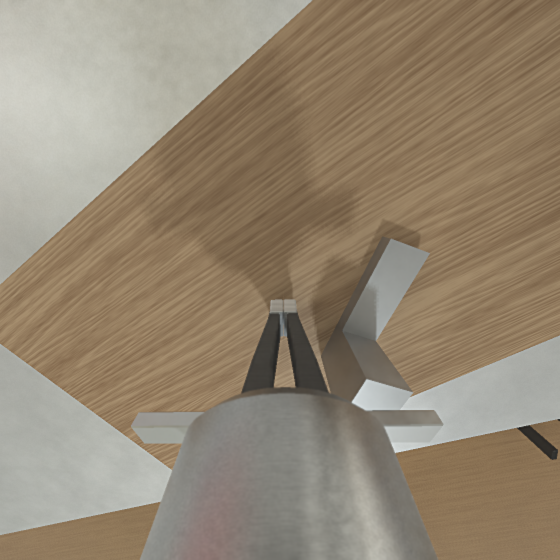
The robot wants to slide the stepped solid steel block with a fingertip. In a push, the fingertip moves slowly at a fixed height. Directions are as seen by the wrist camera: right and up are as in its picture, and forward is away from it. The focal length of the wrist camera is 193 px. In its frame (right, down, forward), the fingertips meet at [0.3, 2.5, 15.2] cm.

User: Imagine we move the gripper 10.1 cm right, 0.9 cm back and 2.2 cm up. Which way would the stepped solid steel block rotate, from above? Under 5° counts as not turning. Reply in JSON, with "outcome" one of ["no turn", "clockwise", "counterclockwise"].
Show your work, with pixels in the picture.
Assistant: The push goes from [283, 311] to [419, 284].
In the picture, it goes mostly right.
The center of mass is at [363, 346]. Projected to the push's height, it's at [355, 333].
The push's line passes above the center of mass.
Pushing right, above the center of mass, turns it clockwise.
Answer: {"outcome": "clockwise"}
